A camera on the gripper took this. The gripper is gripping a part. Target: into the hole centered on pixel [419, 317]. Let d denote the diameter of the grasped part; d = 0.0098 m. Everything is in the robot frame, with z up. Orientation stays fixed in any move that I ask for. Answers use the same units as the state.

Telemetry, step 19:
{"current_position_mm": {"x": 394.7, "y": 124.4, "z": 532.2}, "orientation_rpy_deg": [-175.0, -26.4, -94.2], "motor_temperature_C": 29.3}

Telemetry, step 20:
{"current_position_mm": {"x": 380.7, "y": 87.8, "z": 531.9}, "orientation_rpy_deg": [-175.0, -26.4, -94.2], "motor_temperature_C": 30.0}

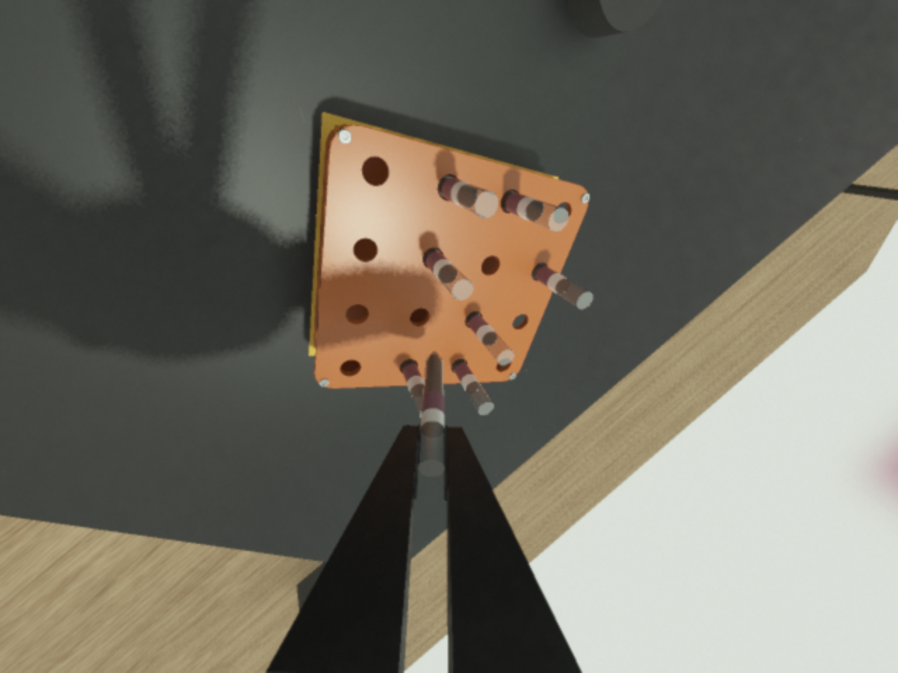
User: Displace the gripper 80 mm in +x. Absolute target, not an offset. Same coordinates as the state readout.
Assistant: {"x": 460.7, "y": 87.8, "z": 531.9}
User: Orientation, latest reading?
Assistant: [-175.0, -26.4, -94.2]
